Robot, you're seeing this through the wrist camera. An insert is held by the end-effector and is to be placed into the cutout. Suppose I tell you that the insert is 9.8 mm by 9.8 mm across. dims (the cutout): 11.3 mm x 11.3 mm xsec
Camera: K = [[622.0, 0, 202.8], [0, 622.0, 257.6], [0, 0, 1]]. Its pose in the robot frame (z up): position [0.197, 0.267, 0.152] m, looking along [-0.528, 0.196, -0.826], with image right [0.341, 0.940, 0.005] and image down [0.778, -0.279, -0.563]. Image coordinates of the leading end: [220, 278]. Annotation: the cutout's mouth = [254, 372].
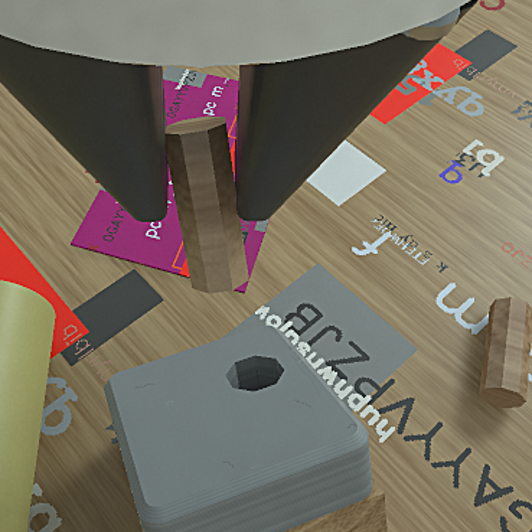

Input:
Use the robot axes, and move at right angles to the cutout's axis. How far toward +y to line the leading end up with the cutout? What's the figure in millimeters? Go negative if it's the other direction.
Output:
5
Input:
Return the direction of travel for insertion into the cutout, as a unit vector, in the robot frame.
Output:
[0.53, 0.00, -0.85]
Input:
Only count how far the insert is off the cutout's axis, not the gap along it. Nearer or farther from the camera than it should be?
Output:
nearer
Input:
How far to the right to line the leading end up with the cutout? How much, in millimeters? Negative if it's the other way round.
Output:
3
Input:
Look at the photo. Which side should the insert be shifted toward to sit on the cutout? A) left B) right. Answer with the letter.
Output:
B
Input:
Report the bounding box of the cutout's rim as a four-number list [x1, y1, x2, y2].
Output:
[226, 355, 283, 391]
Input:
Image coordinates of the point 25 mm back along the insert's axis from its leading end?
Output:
[196, 138]
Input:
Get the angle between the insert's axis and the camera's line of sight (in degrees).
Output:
63 deg
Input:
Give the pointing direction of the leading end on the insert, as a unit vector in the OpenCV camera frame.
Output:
[0.16, 0.90, 0.41]
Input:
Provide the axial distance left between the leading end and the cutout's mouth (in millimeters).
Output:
27 mm
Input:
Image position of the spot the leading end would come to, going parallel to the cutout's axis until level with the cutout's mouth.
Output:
[243, 402]
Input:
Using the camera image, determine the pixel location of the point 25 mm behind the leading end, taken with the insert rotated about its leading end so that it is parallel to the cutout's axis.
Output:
[193, 138]
